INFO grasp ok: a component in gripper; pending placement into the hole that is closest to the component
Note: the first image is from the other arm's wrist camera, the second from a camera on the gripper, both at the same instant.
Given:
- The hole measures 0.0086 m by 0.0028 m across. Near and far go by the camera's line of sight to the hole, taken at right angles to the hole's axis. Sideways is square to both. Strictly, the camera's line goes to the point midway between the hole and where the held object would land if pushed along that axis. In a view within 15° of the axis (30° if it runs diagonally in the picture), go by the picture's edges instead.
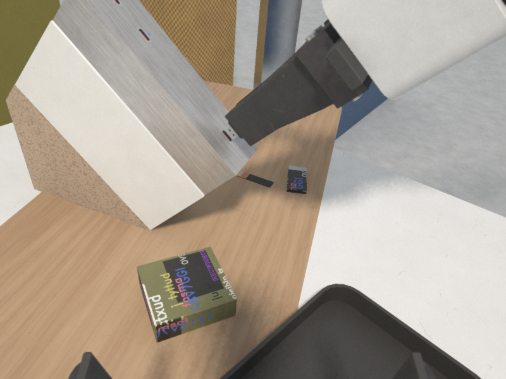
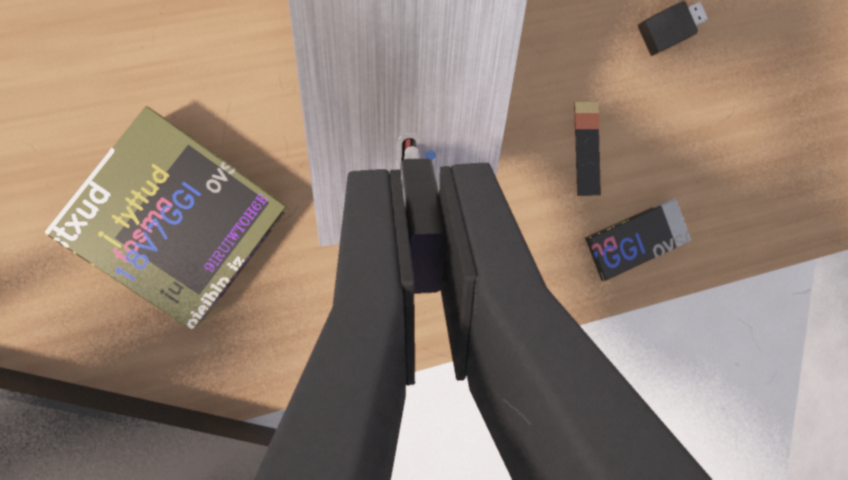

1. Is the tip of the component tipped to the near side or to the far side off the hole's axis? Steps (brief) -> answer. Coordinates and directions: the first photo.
Tip at (229, 134)
10 mm back along its center line: (239, 126)
If it were straight, that would be at (240, 126)
The difference has a component of 0.9 px to the near side
At about 0.93 px/mm, that's 0.9 / 0.93 = 1.0 mm
Its back end leans asin(1.0 / 10) = 6° that way, so its tip points to the far side
Final answer: Far side
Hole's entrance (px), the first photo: (227, 135)
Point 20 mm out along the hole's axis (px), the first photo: (248, 120)
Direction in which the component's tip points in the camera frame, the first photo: [-0.64, 0.35, 0.69]
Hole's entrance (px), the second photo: (408, 156)
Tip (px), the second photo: (411, 164)
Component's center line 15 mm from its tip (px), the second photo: (419, 218)
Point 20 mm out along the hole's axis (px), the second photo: (431, 229)
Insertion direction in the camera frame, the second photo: [-0.20, -0.69, 0.70]
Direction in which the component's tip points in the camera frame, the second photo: [-0.10, -0.69, 0.72]
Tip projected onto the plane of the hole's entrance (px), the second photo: (408, 156)
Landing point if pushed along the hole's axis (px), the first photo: (227, 135)
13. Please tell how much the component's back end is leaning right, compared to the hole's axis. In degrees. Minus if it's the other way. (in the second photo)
-5
